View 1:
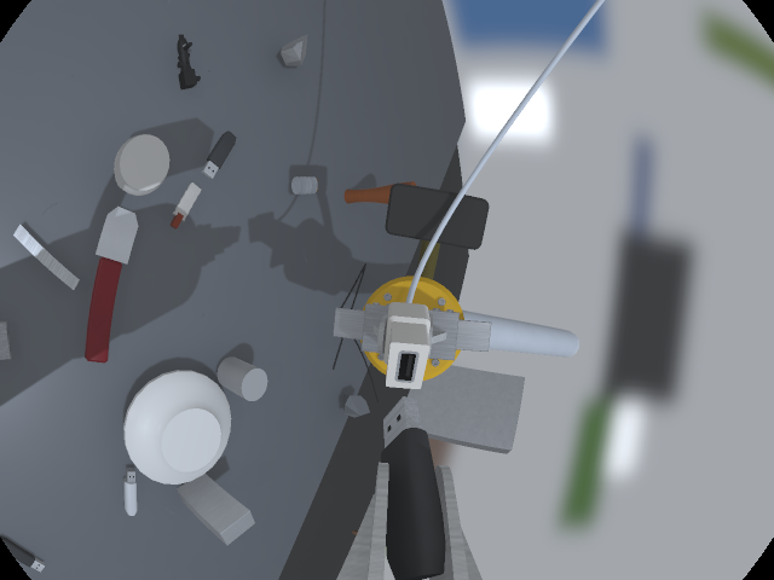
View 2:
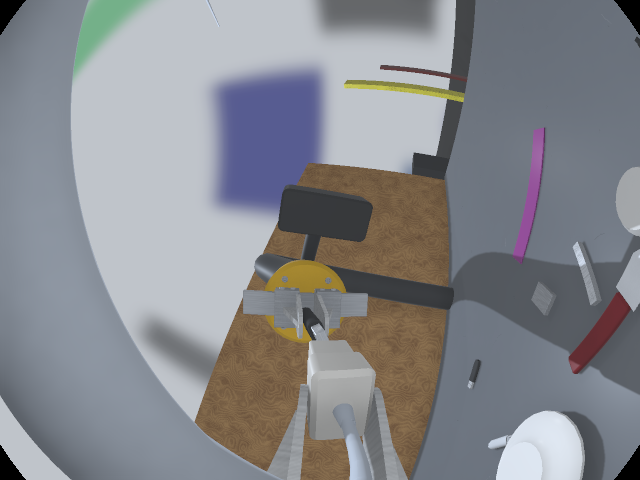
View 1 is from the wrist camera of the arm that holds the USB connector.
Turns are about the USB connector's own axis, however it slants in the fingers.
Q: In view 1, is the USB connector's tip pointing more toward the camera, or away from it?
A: Away

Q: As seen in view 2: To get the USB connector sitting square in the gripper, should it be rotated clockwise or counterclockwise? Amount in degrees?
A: Clockwise, 24 degrees

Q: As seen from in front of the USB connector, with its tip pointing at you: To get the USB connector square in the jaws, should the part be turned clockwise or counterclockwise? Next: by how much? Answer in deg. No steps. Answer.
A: Clockwise, 24 degrees
